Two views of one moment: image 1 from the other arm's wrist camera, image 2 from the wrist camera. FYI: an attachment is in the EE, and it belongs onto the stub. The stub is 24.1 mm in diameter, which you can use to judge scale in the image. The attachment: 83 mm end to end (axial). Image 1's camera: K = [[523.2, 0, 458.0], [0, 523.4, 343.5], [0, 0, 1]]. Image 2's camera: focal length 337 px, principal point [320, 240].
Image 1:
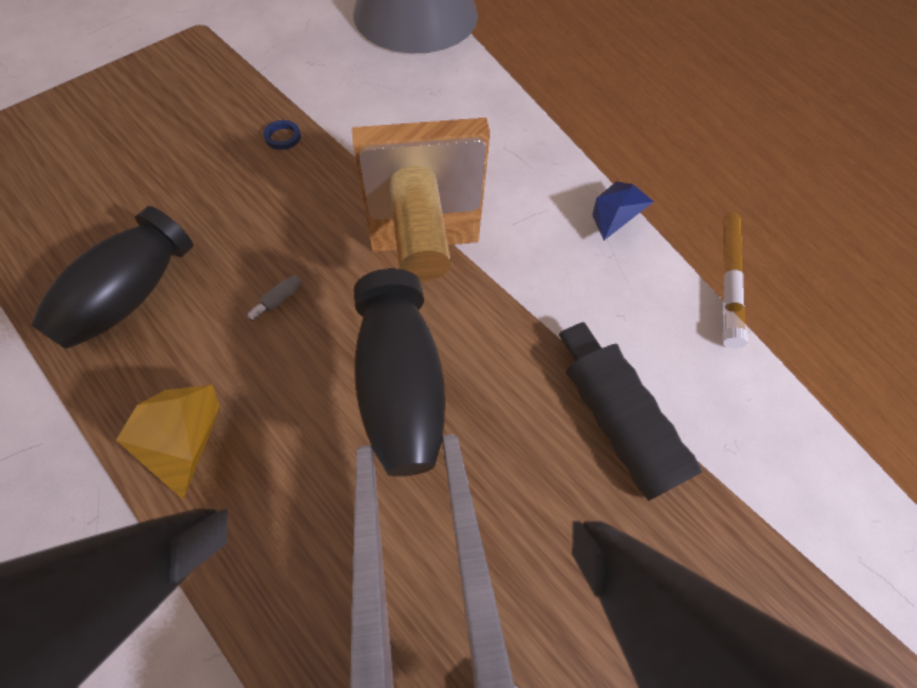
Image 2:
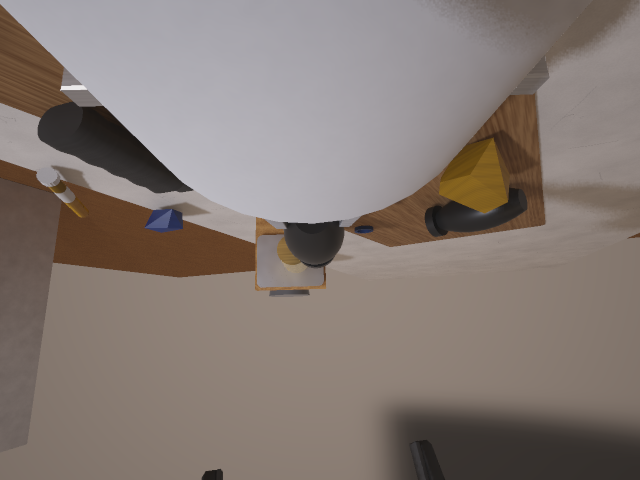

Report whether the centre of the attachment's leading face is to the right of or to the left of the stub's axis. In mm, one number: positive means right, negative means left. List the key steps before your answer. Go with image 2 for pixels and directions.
Leading end at [316, 247], stub at [292, 249]
Gap along the axis ≈ 10.5 mm
Pushed straight on, it lands at [316, 250]
Its miss has a component of 23.5 px right
Scale that way ≈ 1.3 px/mm
Offset = 23.5 / 1.3 = 18.1 mm
So: 18.1

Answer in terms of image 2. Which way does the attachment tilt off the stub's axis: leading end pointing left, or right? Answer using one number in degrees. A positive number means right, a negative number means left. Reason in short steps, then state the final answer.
Leading end at [316, 247]
50 mm back along its center line: [314, 231]
If it were straight, that would be at [316, 231]
The difference has a component of 1.8 px left
At about 1.69 px/mm, that's 1.8 / 1.69 = 1.1 mm
Its tail end leans asin(1.1 / 50) = 1° that way, so its leading end points right
So: 1

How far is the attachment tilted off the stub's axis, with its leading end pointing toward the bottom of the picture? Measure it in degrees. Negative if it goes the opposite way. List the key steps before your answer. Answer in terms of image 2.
Leading end at [316, 247]
50 mm back along its center line: [314, 231]
If it were straight, that would be at [316, 231]
The difference has a component of 0.1 px toward the bottom of the picture
At about 1.64 px/mm, that's 0.1 / 1.64 = 0.1 mm
Its tail end leans asin(0.1 / 50) = 0° that way
So: 0
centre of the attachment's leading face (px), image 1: [387, 288]
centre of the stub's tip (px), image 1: [425, 266]
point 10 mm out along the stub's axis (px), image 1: [427, 284]
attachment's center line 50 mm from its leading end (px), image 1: [400, 390]
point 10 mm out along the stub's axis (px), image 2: [291, 246]
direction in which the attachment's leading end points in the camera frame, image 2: [0.01, 0.21, 0.98]
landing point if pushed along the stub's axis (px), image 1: [385, 269]

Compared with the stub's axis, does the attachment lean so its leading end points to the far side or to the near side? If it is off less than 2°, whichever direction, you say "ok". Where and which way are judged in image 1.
ok

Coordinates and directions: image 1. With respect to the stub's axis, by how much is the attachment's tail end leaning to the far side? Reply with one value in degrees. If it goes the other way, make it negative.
0

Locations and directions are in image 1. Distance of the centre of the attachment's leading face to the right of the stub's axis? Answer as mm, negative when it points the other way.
-18.0
